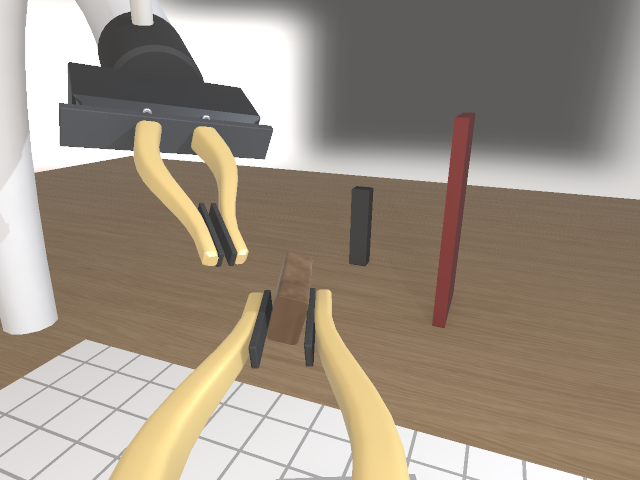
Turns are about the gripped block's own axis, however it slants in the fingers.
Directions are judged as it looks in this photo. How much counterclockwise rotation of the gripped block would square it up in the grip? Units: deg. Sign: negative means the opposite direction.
19
